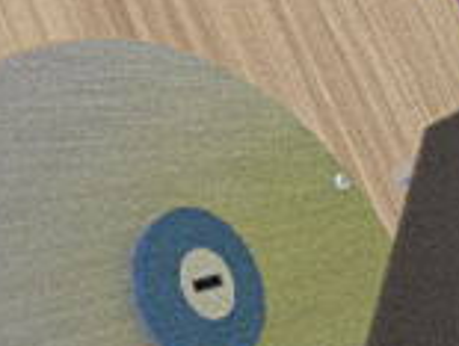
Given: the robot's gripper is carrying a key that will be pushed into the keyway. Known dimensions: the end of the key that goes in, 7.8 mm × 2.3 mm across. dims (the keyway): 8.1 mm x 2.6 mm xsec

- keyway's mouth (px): [207, 283]
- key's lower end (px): [395, 178]
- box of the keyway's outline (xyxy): [191, 273, 224, 293]
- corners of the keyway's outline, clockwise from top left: [191, 280], [219, 273], [224, 285], [195, 293]
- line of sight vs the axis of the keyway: 51 deg
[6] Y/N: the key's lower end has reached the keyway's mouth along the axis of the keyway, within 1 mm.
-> no
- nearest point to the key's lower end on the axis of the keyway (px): [395, 179]
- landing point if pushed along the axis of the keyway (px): [207, 283]
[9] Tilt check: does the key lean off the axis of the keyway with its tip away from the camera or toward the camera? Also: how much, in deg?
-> 0 deg
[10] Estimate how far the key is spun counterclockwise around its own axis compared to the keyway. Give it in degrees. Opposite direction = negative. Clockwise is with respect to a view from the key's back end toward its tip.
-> 38
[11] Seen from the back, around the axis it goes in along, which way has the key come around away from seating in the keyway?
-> Counterclockwise
